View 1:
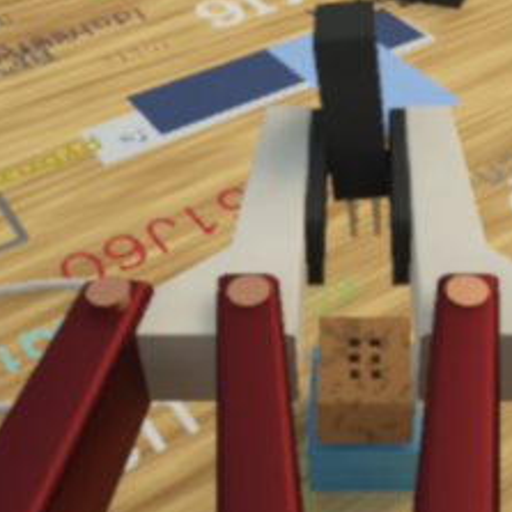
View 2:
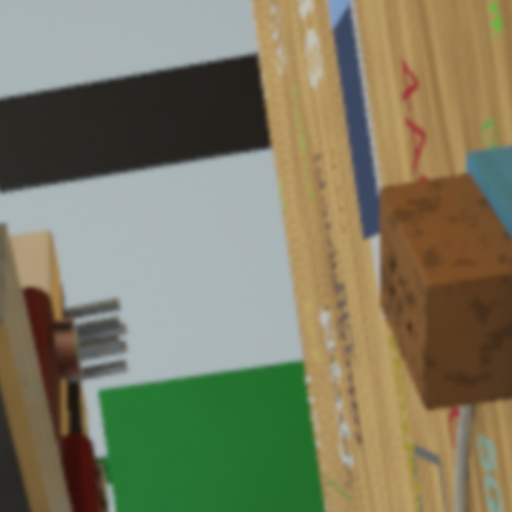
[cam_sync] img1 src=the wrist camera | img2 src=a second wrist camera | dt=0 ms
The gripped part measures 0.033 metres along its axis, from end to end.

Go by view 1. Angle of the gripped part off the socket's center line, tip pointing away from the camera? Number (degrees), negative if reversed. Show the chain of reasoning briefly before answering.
If it were straight, the gripped part would be seen about 49° from end-on
It's seen about 53° from end-on
Its tail end leans 53 - 49 = 4° further from the camera, so its tip points nearer to the camera
=> -4
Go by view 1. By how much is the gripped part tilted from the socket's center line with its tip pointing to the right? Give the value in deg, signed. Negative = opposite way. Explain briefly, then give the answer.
Tip at (366, 219)
30 mm back along its center line: (346, 40)
If it were straight, that would be at (367, 46)
The difference has a component of 21.5 px to the left
At about 7.57 px/mm, that's 21.5 / 7.57 = 2.8 mm
Its tail end leans asin(2.8 / 30) = 5° that way, so its tip points to the right
=> 5
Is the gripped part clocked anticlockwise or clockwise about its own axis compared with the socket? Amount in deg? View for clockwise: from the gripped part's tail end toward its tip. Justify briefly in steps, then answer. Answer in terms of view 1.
Across its tip, its midline runs from (351, 221) to (381, 218)
Matched to the socket, that would run from (351, 221) to (381, 218)
So it's rolled about 0°
=> 0°
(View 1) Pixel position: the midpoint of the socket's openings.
(364, 358)
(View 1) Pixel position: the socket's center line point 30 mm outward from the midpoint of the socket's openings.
(365, 225)
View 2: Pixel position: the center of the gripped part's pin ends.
(123, 334)
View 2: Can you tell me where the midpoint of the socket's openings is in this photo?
(400, 296)
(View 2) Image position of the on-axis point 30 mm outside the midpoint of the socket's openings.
(127, 337)
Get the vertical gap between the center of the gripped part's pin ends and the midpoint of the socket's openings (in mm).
30.5
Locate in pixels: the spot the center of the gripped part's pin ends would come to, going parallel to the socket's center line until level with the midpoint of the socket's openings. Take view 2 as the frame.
(399, 292)
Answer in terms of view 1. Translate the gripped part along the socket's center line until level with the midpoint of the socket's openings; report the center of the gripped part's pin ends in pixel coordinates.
(365, 355)
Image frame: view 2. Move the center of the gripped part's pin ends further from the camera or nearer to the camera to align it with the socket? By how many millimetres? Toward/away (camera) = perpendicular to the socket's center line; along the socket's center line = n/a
0.5 mm nearer
